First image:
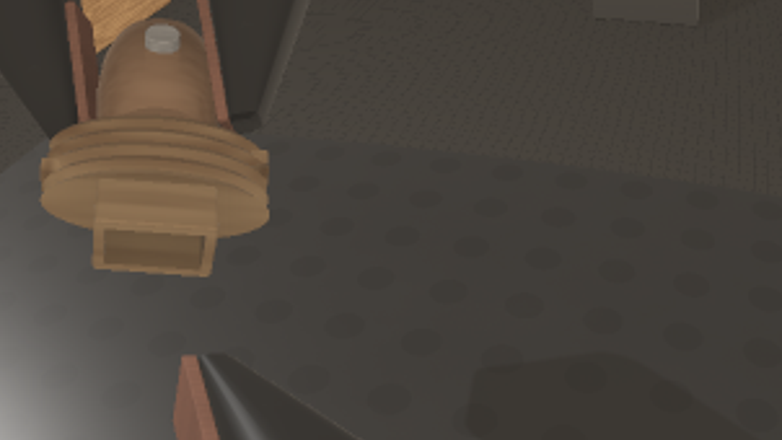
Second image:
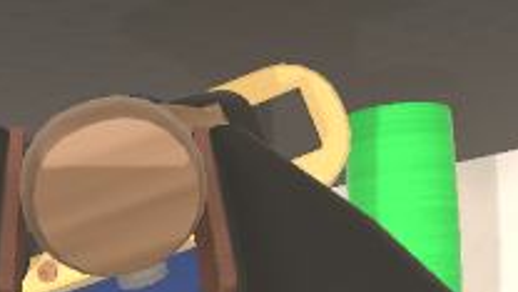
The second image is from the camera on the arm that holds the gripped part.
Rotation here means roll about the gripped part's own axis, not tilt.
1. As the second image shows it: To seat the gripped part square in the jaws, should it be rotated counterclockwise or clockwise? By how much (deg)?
18° clockwise

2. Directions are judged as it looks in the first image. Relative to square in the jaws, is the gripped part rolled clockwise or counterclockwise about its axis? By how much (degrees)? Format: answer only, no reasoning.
18° clockwise
